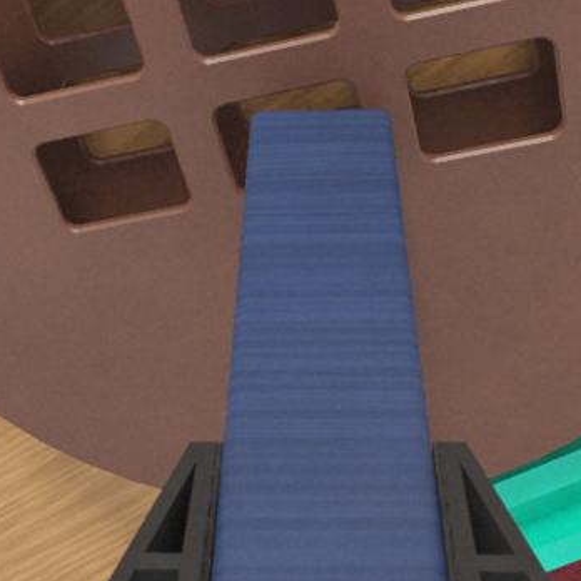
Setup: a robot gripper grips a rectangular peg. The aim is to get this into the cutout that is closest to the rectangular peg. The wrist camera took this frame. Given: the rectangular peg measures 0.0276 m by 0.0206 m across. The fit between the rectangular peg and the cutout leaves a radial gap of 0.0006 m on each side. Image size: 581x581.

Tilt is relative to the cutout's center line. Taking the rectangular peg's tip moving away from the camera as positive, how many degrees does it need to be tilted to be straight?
2°

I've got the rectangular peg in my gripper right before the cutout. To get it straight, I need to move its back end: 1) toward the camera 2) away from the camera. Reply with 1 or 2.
1

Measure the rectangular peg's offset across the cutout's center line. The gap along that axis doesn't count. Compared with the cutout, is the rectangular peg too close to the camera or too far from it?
Too far

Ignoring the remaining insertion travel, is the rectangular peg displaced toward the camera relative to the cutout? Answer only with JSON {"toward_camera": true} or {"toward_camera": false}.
{"toward_camera": false}

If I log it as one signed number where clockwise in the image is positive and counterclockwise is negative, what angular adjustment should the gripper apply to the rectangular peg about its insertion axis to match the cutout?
-12°

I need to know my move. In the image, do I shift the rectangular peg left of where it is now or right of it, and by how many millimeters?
Left of it, 5.5 mm

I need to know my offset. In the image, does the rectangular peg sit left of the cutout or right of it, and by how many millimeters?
Right of it, 5.5 mm
